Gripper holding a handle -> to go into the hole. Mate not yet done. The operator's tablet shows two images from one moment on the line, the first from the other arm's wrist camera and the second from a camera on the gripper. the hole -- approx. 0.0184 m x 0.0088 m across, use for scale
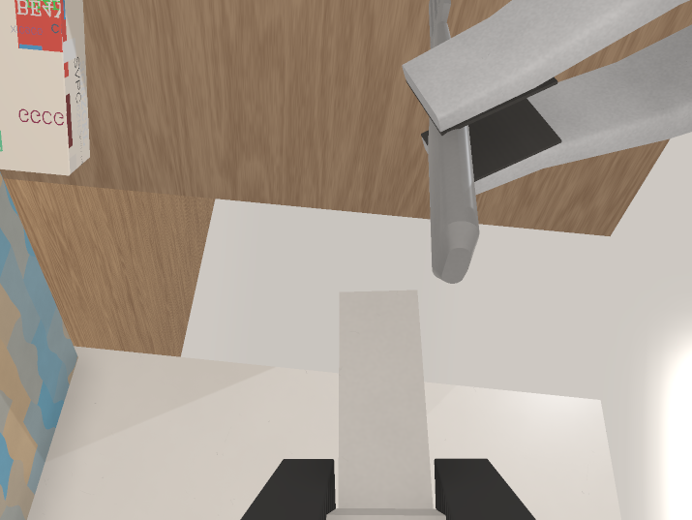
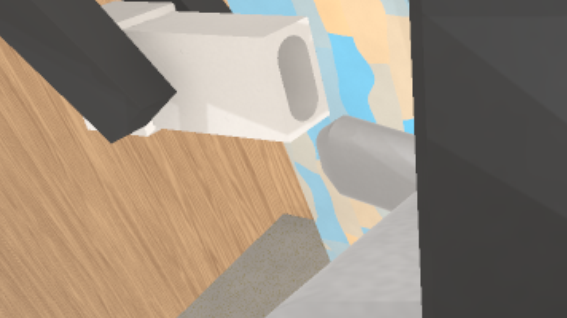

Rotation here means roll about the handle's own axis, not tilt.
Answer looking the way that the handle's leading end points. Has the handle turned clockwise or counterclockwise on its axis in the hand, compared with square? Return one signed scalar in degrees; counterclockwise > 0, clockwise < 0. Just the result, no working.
22.1
